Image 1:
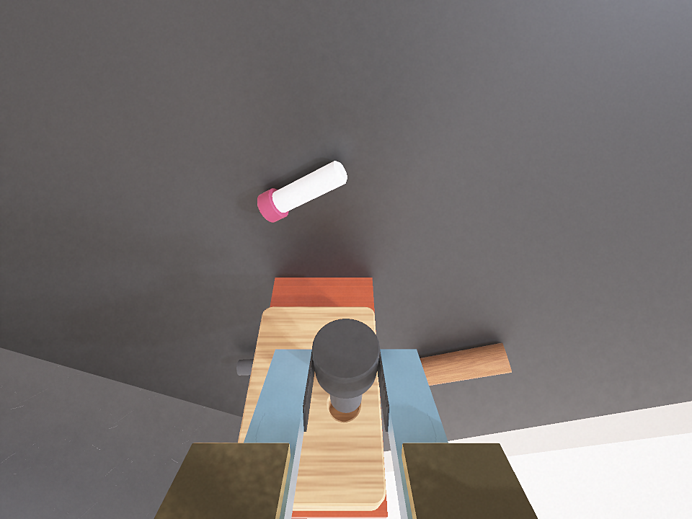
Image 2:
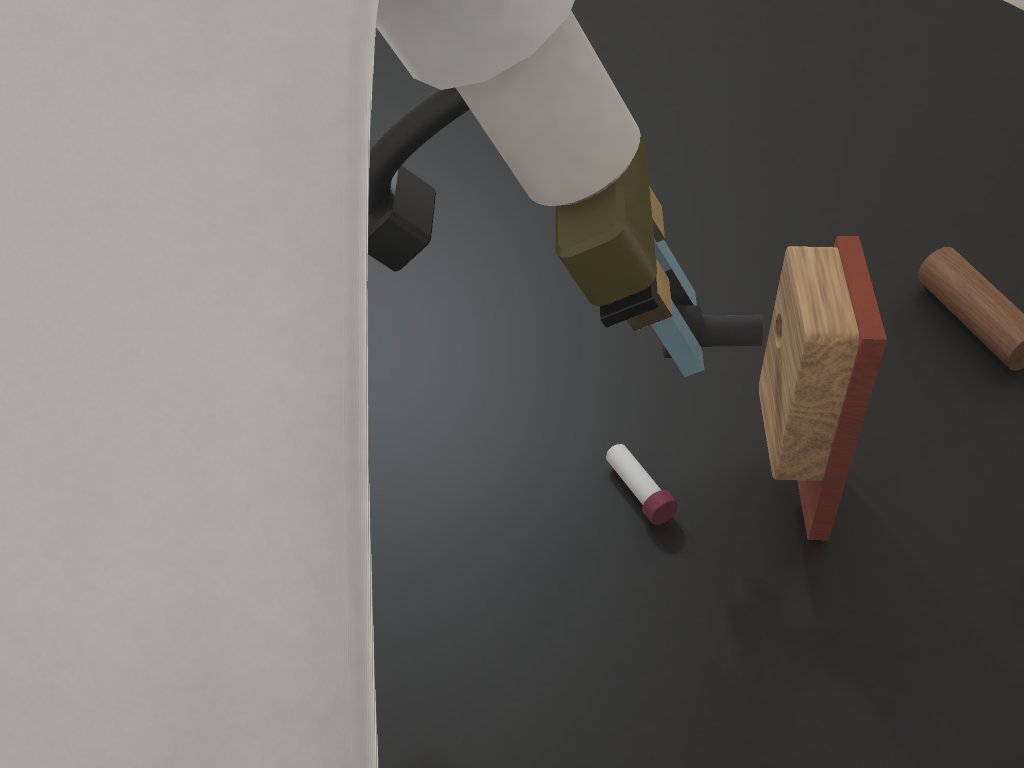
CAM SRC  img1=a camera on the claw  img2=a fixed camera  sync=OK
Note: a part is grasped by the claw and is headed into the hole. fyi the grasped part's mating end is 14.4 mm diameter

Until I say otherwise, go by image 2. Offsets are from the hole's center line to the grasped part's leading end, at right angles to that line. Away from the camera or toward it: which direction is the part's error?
Away from the camera.
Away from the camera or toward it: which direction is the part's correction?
Toward the camera.
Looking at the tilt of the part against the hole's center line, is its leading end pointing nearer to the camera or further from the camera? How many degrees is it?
nearer, 2.0 degrees
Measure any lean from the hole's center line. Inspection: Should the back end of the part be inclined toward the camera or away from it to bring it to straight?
The back end should be inclined 2.0° toward the camera.
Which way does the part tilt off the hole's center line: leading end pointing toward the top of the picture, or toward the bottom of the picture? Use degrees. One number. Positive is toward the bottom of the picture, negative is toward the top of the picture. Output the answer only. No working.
-2.2
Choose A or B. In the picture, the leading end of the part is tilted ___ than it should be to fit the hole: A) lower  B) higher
B
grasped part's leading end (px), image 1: (345, 396)
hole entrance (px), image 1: (343, 403)
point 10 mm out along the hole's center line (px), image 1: (343, 396)
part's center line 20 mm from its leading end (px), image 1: (345, 376)
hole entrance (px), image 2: (778, 330)
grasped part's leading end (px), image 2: (760, 330)
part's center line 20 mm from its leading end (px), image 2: (717, 331)
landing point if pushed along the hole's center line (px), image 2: (778, 330)
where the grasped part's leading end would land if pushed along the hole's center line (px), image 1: (346, 402)
